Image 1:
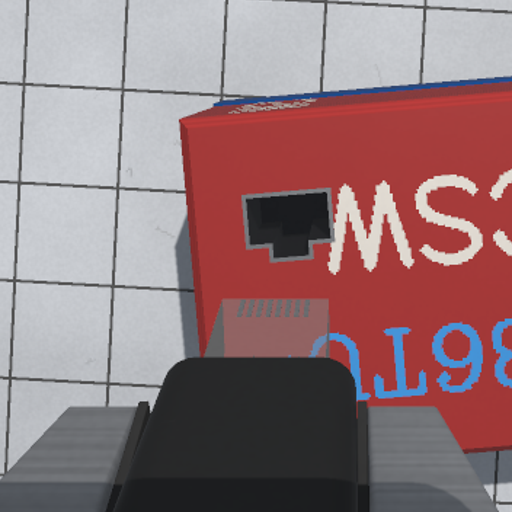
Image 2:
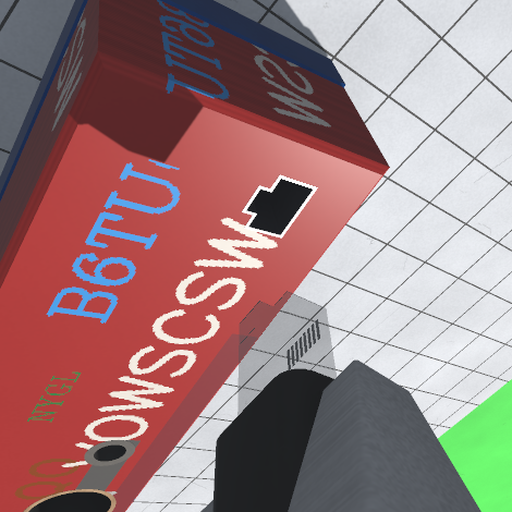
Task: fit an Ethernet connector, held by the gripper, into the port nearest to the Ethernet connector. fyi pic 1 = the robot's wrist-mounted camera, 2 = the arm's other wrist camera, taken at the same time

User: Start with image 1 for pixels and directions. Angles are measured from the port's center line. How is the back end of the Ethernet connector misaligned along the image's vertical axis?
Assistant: Tilted down

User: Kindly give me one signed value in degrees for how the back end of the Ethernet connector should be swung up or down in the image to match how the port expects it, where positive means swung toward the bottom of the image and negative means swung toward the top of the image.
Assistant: -11.3°

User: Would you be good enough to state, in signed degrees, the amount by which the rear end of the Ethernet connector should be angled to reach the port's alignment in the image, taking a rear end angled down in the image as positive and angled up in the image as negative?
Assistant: -11.3°

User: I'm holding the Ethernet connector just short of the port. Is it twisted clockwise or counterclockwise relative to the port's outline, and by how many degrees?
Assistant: Clockwise, 4.8 degrees.

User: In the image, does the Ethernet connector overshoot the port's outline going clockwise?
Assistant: Yes.

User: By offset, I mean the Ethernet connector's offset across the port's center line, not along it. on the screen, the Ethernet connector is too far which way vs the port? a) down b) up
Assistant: a

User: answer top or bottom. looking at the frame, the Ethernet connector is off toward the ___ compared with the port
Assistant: bottom

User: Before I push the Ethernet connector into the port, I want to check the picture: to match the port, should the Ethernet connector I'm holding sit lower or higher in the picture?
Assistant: higher

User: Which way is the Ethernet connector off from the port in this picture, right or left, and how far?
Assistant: Right, 0.9 mm

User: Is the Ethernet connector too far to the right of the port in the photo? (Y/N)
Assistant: Y

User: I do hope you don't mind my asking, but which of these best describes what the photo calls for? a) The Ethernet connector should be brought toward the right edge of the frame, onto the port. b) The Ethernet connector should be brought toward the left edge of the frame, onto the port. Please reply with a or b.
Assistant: b
